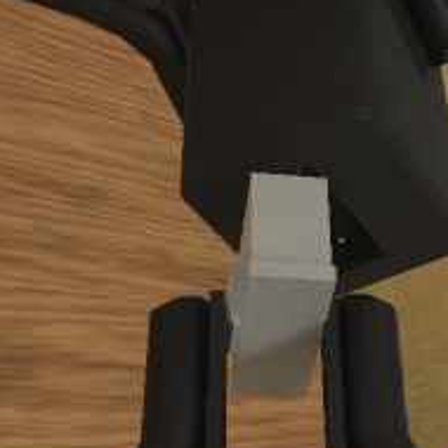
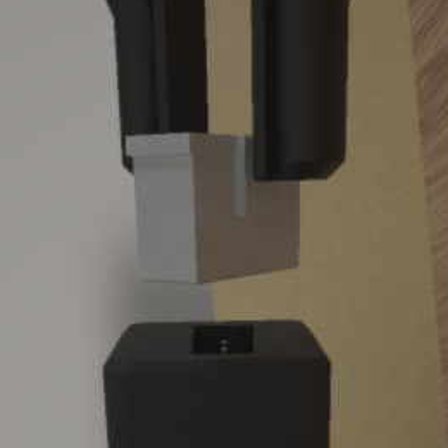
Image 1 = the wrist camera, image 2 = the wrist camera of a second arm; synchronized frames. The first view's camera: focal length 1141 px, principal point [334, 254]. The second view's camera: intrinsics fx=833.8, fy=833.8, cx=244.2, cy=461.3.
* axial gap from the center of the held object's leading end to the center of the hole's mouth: 10 mm
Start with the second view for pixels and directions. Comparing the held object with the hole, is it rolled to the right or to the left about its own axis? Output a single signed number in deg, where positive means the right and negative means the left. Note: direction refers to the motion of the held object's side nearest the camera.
-38.0
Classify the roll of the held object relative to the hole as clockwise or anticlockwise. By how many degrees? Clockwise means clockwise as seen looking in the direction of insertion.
clockwise, 38.0°
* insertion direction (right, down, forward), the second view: [0.01, 0.95, 0.32]
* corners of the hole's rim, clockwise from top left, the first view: [247, 188], [309, 162], [387, 256], [329, 278]
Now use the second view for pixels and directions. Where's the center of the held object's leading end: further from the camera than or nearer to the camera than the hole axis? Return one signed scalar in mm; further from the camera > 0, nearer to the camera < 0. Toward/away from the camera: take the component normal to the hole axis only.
-11
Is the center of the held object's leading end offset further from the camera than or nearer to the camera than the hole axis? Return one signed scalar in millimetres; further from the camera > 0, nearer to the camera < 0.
-11
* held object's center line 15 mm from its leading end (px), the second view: [220, 143]
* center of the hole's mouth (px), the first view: [320, 223]
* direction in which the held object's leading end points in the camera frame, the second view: [0.01, 0.95, 0.32]
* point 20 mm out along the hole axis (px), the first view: [326, 348]
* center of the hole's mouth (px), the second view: [224, 338]
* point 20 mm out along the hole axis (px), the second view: [220, 186]
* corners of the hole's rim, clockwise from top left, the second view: [193, 326], [252, 324], [260, 353], [189, 354]
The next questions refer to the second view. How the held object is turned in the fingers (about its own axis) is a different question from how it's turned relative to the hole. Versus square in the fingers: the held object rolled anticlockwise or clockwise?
clockwise
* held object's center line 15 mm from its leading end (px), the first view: [279, 337]
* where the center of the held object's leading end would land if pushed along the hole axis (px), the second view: [225, 354]
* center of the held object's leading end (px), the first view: [277, 234]
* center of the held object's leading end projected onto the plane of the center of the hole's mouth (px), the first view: [276, 174]
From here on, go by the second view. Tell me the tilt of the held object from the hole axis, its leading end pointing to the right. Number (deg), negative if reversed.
0.0
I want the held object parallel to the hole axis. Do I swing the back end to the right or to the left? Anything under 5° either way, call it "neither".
neither
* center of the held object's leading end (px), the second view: [223, 274]
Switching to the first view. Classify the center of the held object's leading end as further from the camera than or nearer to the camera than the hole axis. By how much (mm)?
nearer, 10 mm
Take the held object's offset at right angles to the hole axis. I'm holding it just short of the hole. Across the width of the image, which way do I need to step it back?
To the right.
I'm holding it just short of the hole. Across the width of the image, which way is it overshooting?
To the left.
